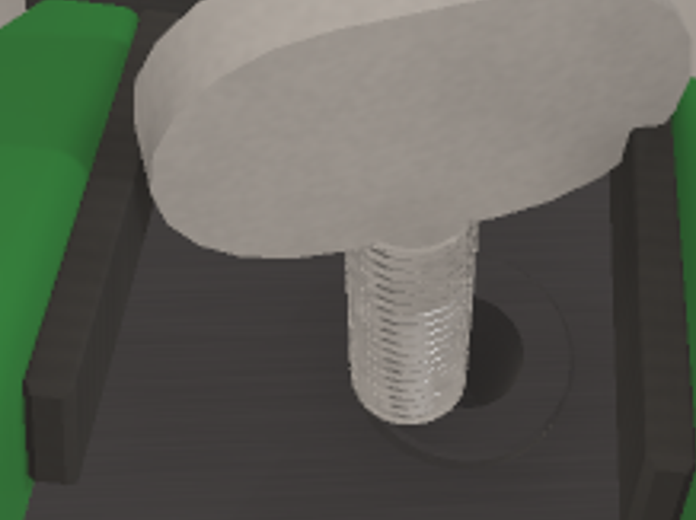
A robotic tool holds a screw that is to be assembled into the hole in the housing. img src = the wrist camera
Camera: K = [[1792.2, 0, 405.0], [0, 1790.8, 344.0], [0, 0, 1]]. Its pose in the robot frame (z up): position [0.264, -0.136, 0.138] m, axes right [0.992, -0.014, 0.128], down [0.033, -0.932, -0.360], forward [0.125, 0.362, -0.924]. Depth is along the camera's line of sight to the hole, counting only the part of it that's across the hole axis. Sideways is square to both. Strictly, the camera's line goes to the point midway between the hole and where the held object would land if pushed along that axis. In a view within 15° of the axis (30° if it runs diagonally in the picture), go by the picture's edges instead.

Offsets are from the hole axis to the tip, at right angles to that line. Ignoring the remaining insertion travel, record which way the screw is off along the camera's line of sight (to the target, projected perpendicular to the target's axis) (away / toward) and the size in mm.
Toward, 3 mm

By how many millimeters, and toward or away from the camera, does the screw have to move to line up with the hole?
3 mm away from the camera.

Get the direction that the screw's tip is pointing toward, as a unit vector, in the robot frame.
[0.12, -0.11, -0.99]

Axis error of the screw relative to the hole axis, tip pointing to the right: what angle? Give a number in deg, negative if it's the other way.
9

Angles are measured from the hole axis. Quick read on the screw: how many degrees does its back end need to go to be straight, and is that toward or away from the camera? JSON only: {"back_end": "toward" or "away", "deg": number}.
{"back_end": "toward", "deg": 3}

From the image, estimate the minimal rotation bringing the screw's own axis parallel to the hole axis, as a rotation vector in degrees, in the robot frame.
[6, 7, 0]

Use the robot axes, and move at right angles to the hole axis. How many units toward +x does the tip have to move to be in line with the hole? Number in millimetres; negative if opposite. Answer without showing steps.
4
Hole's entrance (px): [464, 351]
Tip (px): [408, 374]
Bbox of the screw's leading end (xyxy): [352, 324, 464, 425]
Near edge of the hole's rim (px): [443, 402]
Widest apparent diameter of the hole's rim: 120 px
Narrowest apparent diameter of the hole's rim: 110 px
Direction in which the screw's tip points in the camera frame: [-0.01, 0.46, 0.89]
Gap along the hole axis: 1 mm
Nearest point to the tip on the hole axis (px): [466, 347]
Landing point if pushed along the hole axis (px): [407, 378]
